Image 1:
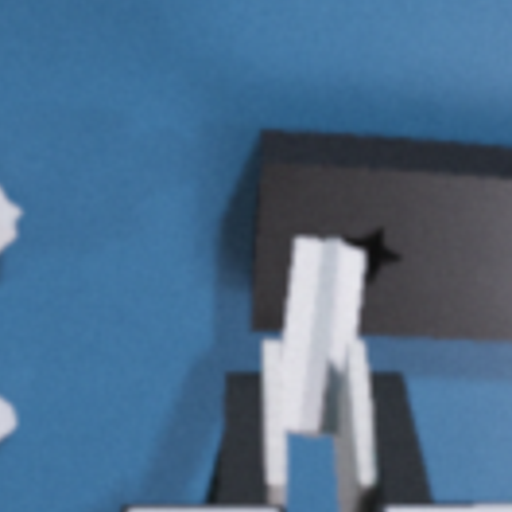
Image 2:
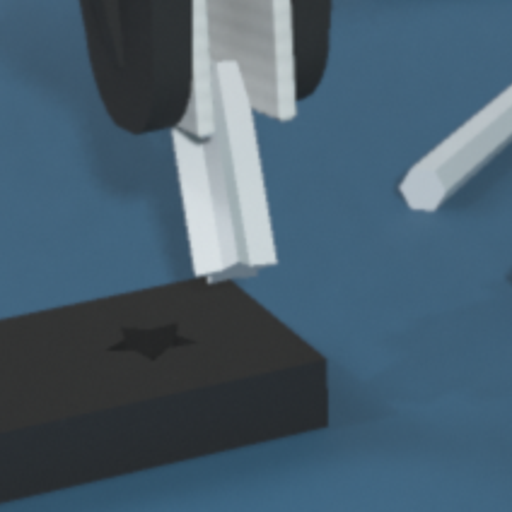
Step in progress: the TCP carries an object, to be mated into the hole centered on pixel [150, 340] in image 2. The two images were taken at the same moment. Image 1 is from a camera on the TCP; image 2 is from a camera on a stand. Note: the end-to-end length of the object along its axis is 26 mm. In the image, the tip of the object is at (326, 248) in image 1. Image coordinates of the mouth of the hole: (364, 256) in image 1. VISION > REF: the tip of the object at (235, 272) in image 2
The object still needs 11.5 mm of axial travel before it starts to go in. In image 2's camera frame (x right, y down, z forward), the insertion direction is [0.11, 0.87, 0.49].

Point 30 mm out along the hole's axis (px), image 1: (385, 399)
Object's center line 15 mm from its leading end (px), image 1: (314, 353)
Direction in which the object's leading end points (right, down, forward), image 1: [0.14, -0.99, 0.10]
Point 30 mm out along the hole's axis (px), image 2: (134, 116)
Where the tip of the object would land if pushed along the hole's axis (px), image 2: (238, 356)
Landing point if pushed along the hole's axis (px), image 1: (321, 200)

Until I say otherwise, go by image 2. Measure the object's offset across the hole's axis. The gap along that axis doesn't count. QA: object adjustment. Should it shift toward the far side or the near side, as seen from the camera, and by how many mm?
Far side, 7.0 mm

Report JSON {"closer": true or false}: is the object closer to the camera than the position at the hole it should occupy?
{"closer": true}

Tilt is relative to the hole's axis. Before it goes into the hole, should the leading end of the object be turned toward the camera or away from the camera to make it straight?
away

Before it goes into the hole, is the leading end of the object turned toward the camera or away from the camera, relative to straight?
toward

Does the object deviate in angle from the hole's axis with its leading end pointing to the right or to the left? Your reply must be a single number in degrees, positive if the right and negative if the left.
+6

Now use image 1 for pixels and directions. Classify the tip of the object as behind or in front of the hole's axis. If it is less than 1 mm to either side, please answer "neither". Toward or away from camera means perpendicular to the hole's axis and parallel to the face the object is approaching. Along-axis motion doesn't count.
In front
